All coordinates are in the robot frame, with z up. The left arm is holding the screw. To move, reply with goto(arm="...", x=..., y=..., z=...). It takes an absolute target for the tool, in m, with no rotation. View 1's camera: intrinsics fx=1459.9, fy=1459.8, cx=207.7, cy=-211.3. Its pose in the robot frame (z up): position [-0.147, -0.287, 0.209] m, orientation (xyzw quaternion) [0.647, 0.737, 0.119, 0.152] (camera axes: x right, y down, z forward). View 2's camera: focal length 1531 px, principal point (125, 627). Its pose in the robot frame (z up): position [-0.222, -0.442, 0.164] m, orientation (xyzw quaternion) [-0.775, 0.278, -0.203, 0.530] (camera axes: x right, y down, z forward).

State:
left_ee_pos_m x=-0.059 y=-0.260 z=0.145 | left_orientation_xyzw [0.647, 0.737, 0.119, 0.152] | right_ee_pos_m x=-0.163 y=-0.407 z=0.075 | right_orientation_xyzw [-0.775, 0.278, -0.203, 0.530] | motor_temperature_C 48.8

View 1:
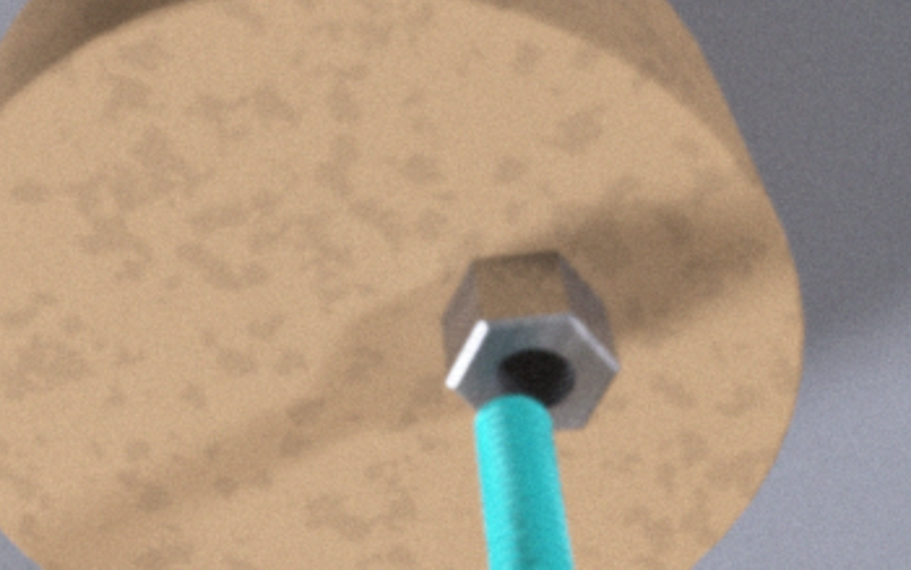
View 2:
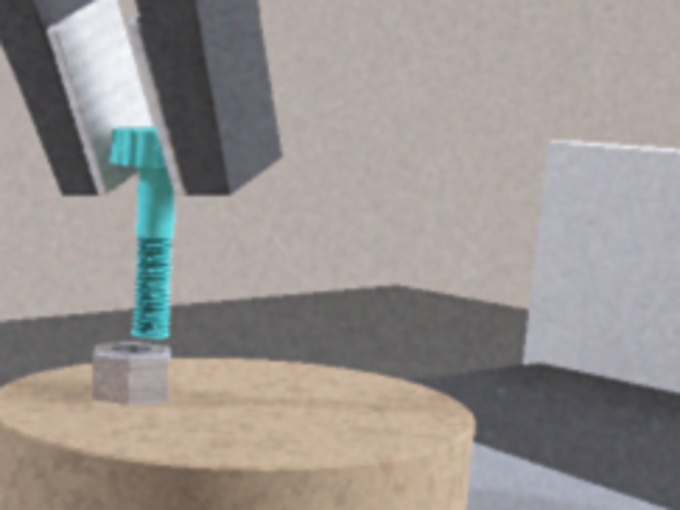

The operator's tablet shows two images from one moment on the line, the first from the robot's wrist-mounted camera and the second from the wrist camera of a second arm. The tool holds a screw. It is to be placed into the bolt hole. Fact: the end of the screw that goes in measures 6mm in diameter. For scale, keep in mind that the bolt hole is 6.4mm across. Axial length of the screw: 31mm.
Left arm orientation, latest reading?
[0.647, 0.737, 0.119, 0.152]
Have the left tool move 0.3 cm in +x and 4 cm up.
goto(arm="left", x=-0.056, y=-0.260, z=0.185)
